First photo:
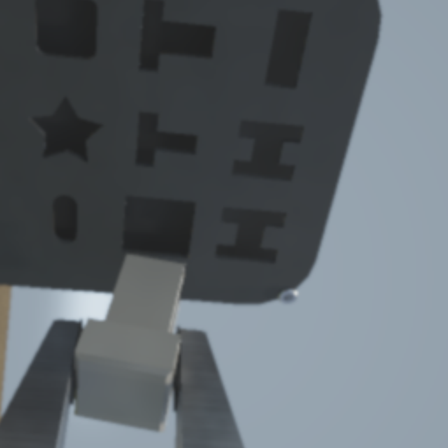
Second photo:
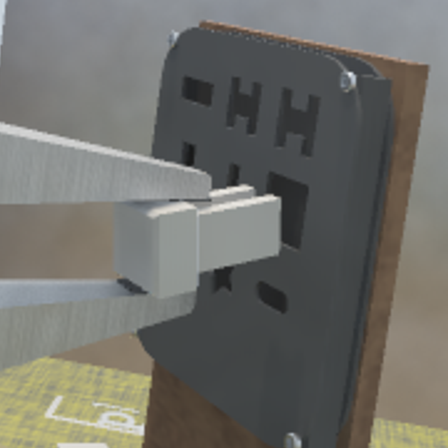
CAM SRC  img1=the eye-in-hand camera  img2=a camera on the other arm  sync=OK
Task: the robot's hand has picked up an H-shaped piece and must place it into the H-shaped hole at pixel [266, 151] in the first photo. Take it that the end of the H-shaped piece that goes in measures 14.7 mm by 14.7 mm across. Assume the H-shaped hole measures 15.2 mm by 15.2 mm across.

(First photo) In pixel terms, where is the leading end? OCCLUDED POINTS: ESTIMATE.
[154, 280]
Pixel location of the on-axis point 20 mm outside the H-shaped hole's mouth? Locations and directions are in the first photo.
[275, 195]
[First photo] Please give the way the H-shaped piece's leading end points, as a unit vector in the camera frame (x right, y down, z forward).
[0.16, -0.63, 0.76]
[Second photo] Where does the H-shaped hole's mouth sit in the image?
[243, 105]
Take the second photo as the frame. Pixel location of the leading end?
[263, 218]
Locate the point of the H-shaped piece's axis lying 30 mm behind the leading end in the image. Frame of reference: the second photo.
[166, 238]
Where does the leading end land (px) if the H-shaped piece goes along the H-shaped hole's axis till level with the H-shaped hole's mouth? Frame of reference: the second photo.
[301, 218]
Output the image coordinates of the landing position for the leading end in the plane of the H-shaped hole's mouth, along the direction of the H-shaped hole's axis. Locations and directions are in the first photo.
[155, 251]
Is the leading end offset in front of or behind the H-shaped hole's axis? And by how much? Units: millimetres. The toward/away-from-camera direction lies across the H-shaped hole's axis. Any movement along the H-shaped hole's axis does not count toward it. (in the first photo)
Behind, 28.1 mm
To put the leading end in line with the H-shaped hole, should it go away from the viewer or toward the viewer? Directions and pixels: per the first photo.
Toward
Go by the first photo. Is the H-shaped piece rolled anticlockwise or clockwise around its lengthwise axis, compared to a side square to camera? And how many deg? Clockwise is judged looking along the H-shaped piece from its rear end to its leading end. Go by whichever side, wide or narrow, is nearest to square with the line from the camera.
Anticlockwise, 8 deg
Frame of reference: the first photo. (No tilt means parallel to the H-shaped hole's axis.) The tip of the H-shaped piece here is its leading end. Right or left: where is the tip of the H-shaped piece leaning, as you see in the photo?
right
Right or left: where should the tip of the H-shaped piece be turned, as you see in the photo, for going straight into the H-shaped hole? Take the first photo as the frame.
left
